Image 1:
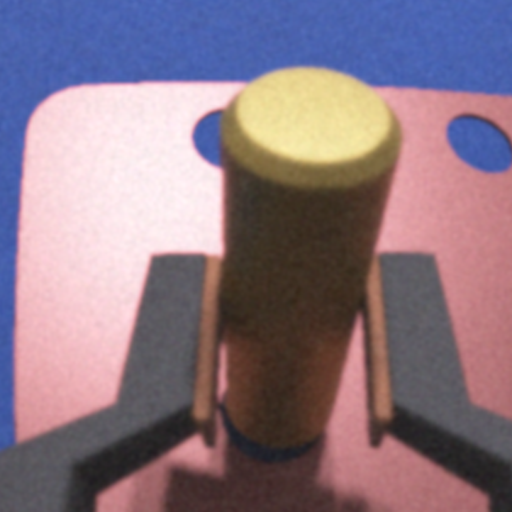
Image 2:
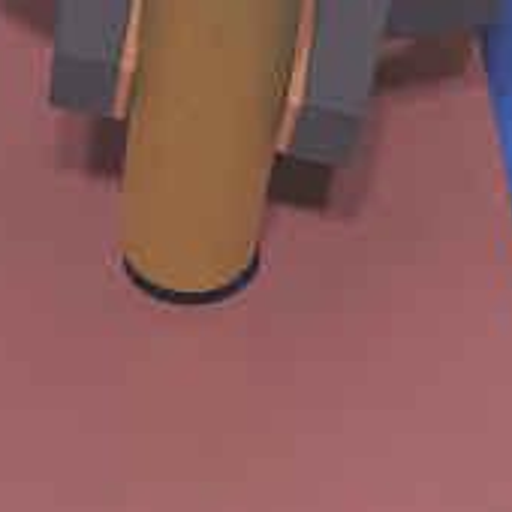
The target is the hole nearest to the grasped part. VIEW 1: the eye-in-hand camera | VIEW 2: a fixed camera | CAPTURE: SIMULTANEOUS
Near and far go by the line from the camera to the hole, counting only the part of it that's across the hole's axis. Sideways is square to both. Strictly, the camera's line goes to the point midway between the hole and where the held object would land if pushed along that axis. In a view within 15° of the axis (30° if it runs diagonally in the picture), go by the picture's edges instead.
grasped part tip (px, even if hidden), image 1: (279, 402)
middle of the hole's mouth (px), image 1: (273, 411)
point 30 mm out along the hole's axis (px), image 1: (304, 357)
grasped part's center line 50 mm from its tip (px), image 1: (300, 226)
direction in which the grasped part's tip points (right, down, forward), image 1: [-0.07, 0.60, 0.80]
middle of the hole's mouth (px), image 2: (192, 256)
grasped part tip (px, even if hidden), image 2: (186, 243)
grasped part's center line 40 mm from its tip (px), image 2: (212, 63)
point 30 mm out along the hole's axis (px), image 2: (190, 99)
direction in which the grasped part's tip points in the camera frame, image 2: [-0.07, 0.41, 0.91]
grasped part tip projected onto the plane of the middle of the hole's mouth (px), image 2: (186, 259)
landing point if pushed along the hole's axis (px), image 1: (276, 407)
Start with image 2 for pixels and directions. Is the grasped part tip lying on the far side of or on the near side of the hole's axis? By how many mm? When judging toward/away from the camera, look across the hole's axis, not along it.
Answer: near side, 0.7 mm
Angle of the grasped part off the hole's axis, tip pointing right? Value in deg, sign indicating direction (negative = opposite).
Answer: -6
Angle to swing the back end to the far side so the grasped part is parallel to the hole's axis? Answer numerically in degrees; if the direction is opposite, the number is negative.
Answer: 11
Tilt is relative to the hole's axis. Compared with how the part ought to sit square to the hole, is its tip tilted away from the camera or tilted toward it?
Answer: Away from the camera
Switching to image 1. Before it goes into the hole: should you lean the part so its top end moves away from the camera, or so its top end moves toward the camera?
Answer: toward
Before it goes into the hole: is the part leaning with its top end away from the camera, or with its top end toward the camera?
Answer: away
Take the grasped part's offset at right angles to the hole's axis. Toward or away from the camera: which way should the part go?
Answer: Toward the camera
